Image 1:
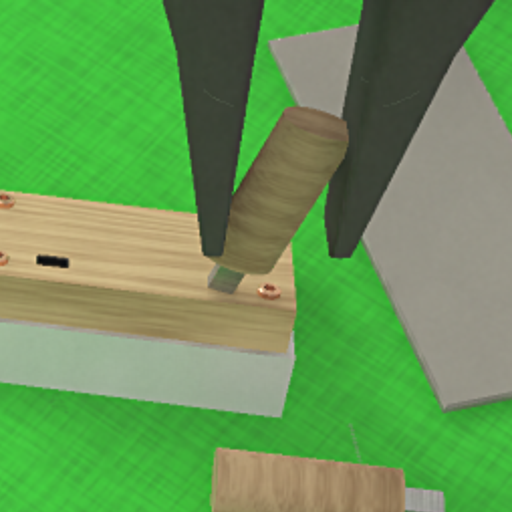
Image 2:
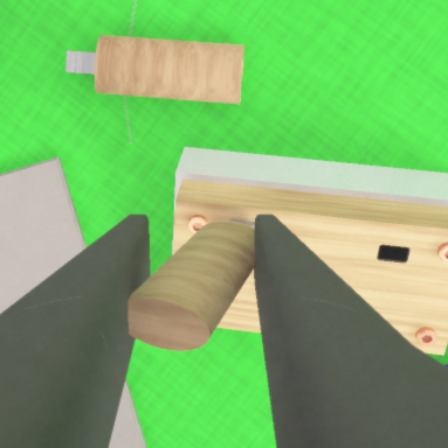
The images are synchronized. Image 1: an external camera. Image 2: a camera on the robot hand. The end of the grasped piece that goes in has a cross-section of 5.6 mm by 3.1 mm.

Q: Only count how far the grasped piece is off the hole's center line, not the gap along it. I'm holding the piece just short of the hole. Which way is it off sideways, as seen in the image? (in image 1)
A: Right.

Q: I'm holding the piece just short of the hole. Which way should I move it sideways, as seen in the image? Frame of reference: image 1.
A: Left.

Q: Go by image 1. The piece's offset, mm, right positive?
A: 34 mm

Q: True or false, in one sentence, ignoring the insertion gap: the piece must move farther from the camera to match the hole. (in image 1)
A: True, it must move farther from the camera.

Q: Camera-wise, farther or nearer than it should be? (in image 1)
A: Nearer

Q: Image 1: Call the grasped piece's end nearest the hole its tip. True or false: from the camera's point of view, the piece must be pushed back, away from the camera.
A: True

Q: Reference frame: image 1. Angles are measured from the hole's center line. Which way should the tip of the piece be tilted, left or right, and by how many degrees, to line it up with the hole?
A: Right, 15 degrees

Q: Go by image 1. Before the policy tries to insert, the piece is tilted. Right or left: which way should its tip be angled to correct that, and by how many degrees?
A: Right, 15 degrees

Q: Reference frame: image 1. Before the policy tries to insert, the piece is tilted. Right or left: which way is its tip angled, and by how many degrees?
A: Left, 15 degrees

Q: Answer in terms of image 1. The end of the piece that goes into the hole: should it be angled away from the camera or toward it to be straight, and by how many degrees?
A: Toward the camera, 11°

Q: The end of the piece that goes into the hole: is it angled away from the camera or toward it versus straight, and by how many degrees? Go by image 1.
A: Away from the camera, 11°
